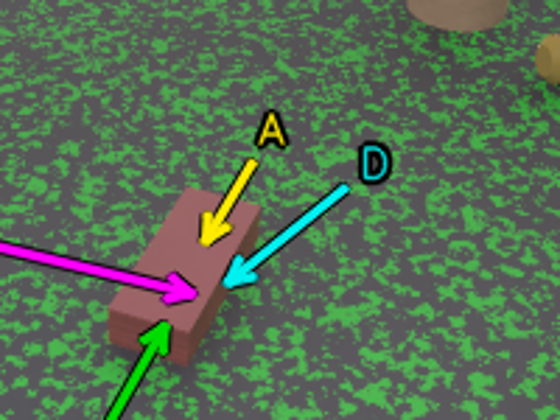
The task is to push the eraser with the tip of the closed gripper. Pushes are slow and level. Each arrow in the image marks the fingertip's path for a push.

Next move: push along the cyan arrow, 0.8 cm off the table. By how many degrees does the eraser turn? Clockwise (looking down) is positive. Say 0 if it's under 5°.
0
